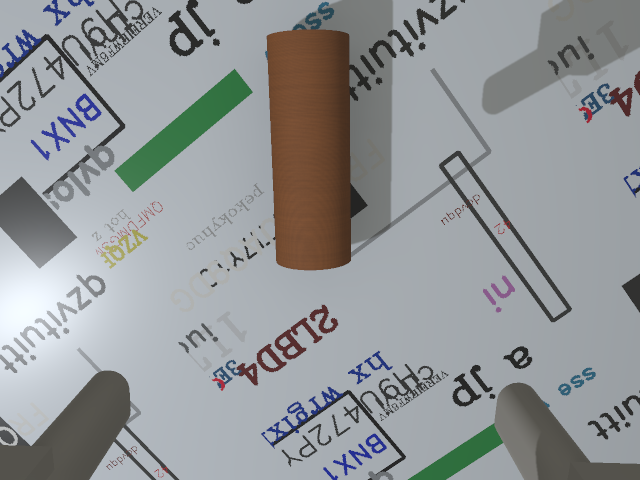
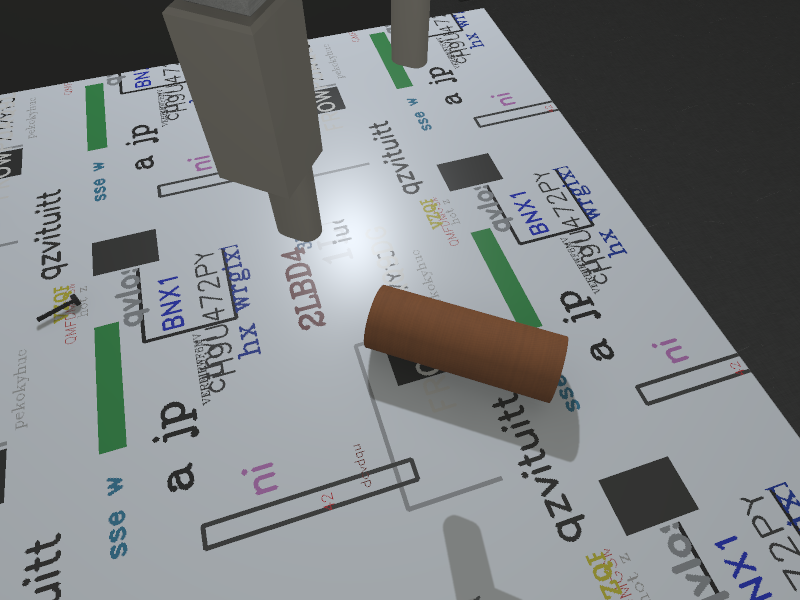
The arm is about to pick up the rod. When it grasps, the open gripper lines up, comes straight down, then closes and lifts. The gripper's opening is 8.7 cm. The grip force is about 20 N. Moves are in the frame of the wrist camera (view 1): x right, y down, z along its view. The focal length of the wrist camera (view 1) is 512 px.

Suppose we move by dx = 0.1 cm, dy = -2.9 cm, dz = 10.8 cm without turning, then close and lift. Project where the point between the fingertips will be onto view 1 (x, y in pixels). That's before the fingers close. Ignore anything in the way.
(318, 262)

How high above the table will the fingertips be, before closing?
3.2 cm

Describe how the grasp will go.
It slips out of the fingers as they lift.

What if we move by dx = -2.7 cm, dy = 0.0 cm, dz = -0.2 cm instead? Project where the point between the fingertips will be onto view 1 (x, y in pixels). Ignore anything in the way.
(200, 406)

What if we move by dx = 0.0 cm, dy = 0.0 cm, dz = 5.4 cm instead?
(315, 353)

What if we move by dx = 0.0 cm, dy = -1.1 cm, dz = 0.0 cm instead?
(313, 356)
